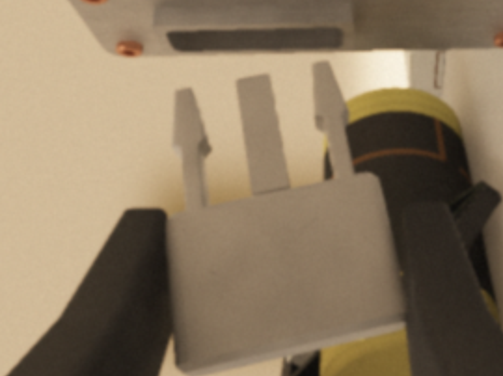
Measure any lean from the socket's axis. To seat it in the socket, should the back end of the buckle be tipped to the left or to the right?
left
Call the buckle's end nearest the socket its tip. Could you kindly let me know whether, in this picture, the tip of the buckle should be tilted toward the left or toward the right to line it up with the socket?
The tip should be tilted toward the right.
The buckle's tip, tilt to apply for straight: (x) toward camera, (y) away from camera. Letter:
x
